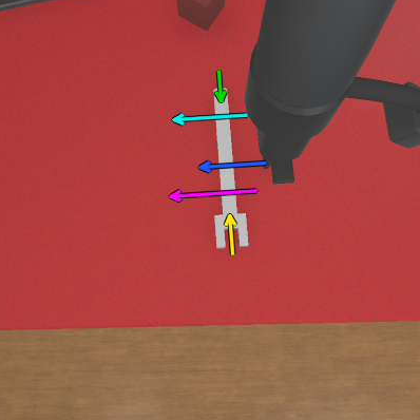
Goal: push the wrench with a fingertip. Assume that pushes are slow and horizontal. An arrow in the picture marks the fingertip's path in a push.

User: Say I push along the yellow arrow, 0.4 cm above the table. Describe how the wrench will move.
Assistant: It slides along with almost no turn.
